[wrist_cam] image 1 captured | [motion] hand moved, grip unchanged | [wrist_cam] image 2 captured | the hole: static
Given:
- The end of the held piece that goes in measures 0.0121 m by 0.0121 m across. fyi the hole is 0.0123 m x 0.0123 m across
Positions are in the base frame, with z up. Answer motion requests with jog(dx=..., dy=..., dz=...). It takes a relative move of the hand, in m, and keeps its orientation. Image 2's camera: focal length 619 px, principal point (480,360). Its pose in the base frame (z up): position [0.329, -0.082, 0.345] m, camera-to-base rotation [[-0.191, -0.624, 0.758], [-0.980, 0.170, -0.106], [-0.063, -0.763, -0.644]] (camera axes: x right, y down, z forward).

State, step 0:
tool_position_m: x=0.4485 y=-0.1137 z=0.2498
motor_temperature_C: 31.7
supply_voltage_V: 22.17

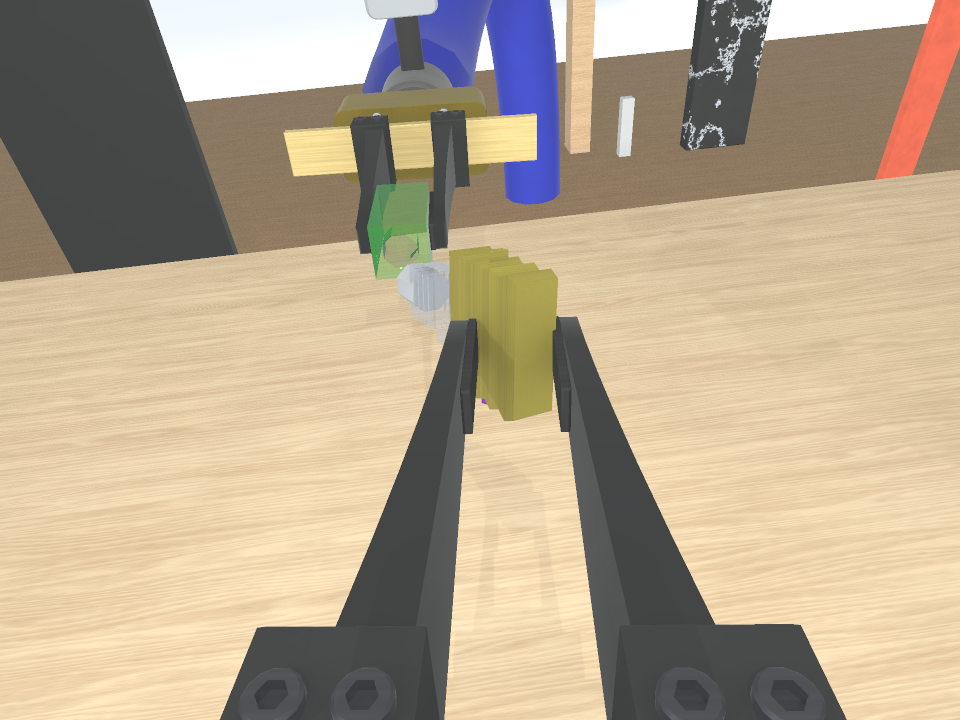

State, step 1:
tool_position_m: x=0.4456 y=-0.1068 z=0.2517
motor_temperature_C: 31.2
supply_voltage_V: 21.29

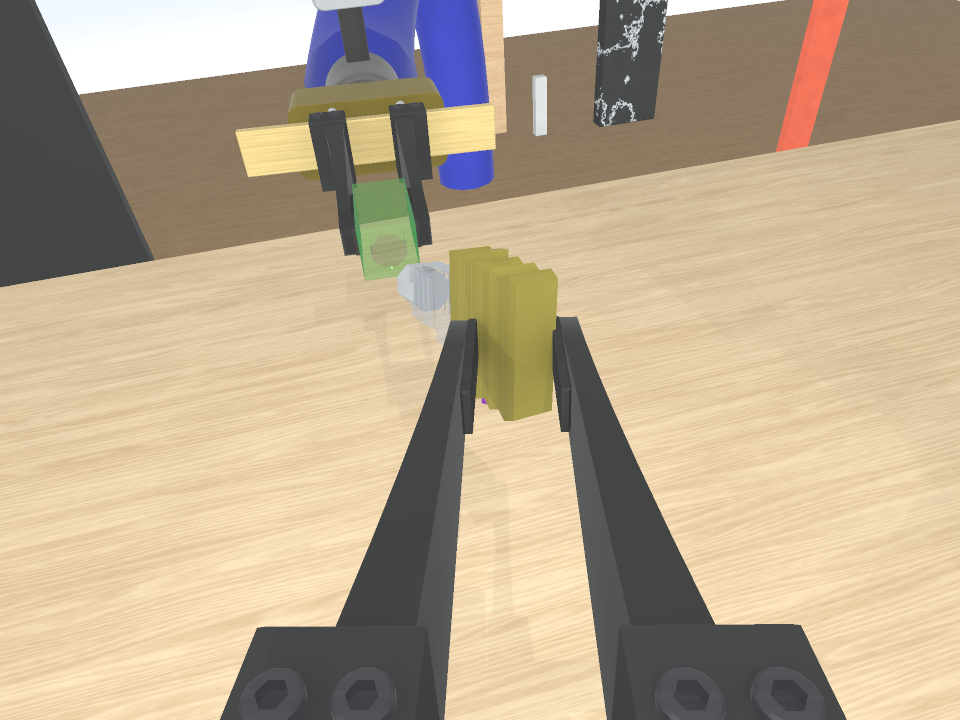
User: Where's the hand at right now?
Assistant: x=0.4456 y=-0.1068 z=0.2517
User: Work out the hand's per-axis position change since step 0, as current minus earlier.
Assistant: x=-0.0029 y=0.0069 z=0.0019
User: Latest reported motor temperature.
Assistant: 31.2 C
